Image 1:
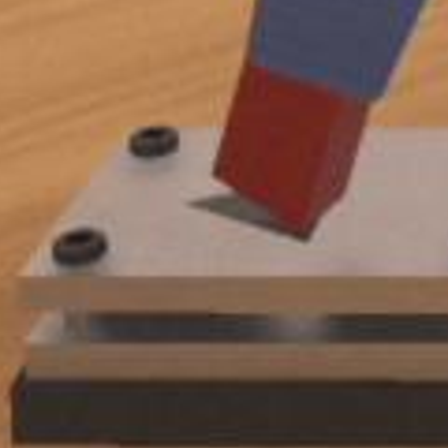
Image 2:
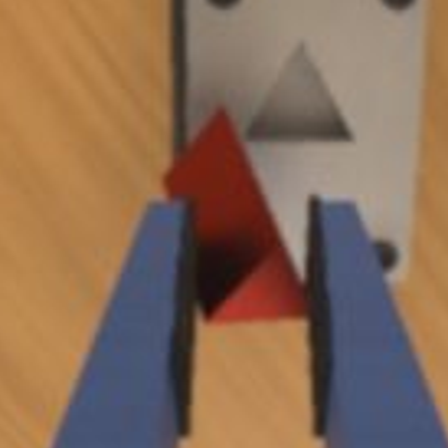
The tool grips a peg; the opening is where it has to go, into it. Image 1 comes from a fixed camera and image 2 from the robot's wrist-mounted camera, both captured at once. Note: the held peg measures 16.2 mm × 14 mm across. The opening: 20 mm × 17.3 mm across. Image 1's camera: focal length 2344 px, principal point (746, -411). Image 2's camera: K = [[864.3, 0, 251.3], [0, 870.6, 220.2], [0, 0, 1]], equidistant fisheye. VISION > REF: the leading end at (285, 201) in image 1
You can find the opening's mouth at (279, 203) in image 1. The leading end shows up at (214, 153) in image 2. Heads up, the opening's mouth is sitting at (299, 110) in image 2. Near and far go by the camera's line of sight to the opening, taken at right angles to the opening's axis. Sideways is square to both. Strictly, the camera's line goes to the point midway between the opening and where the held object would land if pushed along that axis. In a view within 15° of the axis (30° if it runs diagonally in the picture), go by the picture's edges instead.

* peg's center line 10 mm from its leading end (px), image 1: (309, 118)
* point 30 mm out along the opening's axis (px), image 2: (336, 165)
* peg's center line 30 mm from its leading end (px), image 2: (263, 280)
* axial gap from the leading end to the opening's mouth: 7 mm
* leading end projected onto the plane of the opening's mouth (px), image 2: (211, 140)
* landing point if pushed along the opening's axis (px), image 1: (289, 261)
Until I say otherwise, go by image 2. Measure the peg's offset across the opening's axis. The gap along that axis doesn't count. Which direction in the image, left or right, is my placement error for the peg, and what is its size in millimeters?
Left, 16 mm
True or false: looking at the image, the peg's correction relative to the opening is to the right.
True
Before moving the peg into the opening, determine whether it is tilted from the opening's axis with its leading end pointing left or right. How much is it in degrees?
left, 1°
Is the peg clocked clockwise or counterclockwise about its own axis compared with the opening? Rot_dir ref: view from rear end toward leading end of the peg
clockwise
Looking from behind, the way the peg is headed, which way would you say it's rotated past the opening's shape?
Clockwise.
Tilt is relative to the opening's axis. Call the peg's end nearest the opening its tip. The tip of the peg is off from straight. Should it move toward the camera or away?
away
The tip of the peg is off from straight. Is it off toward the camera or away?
toward
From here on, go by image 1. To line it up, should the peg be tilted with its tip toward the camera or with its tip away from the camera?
Tilt it 4° with its tip away from the camera.
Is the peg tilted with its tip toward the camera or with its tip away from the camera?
It's tilted 4° with its tip toward the camera.
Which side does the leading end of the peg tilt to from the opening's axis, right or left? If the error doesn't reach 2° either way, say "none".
left
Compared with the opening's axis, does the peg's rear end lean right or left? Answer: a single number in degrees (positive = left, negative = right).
-19
